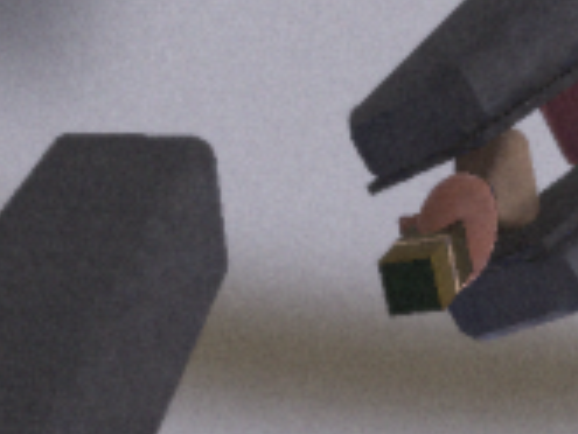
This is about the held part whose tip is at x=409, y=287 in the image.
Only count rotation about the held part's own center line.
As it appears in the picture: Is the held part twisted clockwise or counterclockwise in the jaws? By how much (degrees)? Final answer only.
19° clockwise
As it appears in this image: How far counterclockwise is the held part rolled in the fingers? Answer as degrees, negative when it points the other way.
-19
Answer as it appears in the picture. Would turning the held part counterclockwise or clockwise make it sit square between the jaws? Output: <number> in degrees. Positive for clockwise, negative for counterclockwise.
-19
